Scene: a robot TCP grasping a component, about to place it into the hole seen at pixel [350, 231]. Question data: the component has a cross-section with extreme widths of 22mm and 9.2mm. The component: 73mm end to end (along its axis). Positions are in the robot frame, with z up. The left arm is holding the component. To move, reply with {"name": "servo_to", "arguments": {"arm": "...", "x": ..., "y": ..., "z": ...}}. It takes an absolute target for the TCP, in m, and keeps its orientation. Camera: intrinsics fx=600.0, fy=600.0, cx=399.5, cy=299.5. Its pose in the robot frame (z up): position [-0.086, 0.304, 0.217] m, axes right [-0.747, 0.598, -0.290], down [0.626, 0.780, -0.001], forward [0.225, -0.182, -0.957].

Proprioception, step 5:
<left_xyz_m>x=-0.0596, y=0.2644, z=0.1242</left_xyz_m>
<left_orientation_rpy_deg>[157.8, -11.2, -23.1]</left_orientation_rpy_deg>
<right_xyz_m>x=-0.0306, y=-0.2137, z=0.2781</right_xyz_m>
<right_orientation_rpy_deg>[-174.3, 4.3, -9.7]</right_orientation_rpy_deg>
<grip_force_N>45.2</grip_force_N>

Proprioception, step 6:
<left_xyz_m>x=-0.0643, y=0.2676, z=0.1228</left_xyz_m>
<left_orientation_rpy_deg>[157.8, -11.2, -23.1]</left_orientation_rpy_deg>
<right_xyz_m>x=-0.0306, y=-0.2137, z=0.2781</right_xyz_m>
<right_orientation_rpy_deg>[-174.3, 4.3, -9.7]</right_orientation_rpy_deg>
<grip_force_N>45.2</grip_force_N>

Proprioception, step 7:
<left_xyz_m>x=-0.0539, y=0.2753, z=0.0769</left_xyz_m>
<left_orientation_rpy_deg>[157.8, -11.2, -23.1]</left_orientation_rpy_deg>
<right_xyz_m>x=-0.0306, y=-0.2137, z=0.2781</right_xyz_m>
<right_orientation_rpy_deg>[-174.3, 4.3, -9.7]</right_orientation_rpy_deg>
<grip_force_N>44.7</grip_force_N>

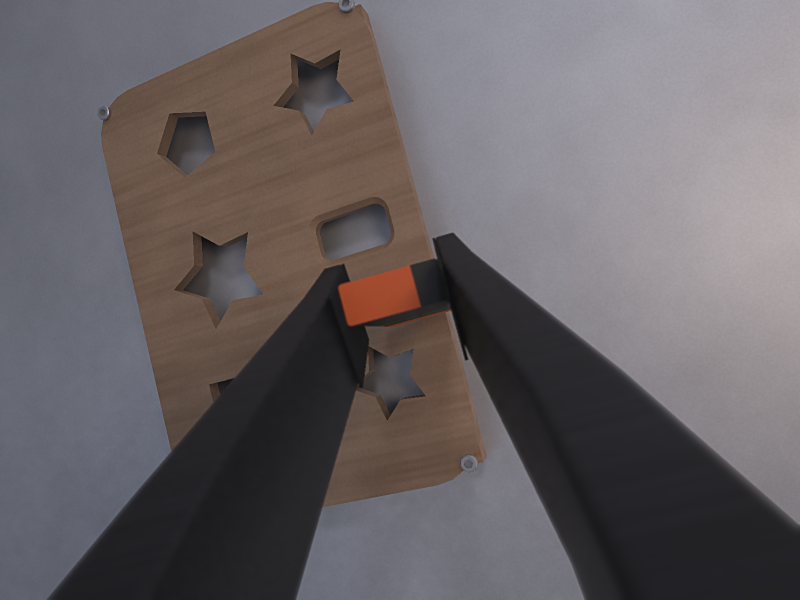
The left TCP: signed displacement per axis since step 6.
x=0.0104, y=0.0077, z=-0.0459
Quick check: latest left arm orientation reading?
[157.8, -11.2, -23.1]
